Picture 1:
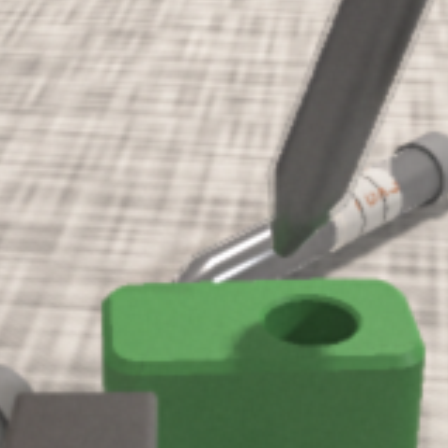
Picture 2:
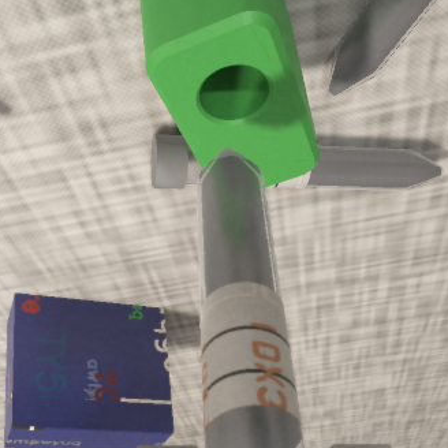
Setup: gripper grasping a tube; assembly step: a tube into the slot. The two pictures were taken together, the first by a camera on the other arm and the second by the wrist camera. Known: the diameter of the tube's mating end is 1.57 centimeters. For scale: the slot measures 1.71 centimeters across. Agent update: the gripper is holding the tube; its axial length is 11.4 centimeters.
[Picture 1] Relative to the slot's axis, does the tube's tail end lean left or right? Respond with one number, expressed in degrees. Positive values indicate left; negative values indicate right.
-18
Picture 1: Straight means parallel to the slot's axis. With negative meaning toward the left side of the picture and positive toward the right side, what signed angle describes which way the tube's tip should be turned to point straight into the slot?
+18°
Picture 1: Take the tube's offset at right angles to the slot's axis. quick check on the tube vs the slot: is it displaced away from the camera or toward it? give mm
away from the camera, 4.3 mm
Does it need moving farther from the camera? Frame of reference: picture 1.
No.
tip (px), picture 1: (281, 251)
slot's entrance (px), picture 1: (310, 319)
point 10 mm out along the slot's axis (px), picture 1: (313, 271)
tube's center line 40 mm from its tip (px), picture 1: (360, 58)
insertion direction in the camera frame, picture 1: [0.00, 0.90, 0.45]
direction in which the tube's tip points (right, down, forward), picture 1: [-0.31, 0.84, 0.44]
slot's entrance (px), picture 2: (234, 96)
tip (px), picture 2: (227, 153)
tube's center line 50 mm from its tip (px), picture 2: (239, 291)
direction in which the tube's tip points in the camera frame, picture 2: [-0.01, -0.74, 0.67]
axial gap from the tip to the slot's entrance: 11.6 mm
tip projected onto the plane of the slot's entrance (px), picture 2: (221, 117)
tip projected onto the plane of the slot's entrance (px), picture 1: (279, 306)
